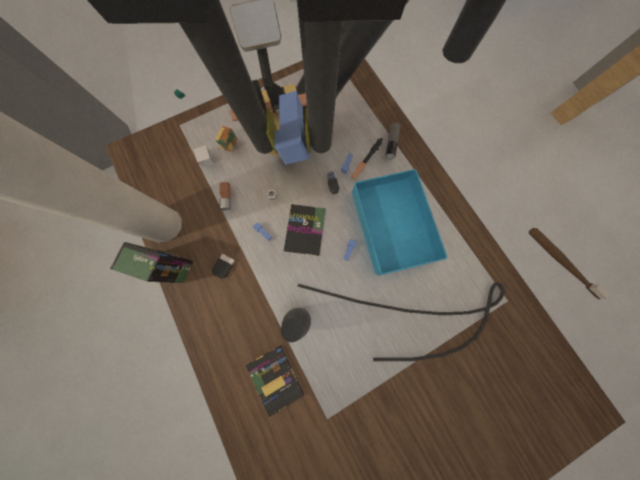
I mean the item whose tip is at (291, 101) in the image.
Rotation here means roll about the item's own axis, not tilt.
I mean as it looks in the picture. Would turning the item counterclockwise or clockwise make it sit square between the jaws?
clockwise
